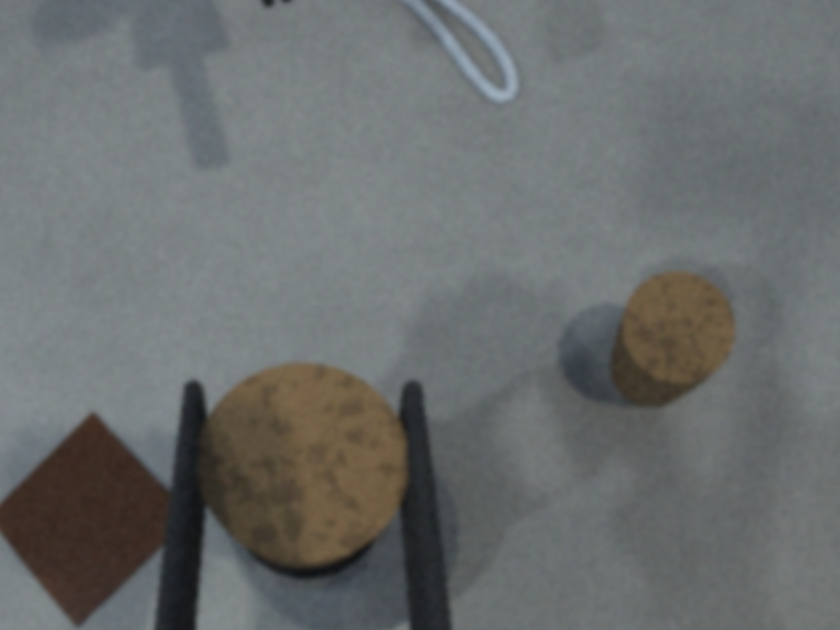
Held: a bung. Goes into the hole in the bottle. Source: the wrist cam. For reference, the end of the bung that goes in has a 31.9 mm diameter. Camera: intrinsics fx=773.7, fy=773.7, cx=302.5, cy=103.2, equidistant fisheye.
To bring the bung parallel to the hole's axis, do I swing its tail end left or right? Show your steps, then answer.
Leading end at (302, 500)
30 mm back along its center line: (302, 470)
If it were straight, that would be at (269, 476)
The difference has a component of 33.0 px right
At about 5.86 px/mm, that's 33.0 / 5.86 = 5.6 mm
Its tail end leans asin(5.6 / 30) = 11° that way, so its leading end points left
So: left
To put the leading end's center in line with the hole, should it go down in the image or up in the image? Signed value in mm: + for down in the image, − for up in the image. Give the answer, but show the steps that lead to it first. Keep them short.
Leading end at (302, 500), hole at (307, 504)
Gap along the axis ≈ 4.6 mm
Pushed straight in, it lands at (307, 503)
Its miss has a component of 1.2 px up in the image
Scale that way ≈ 4.56 px/mm
Offset = 1.2 / 4.56 = 0.3 mm
So: 0.3
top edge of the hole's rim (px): (306, 431)
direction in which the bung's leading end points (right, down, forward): [0.00, 0.64, 0.77]
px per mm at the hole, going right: 4.7
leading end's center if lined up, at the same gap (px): (302, 501)
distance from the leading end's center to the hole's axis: 0.3 mm
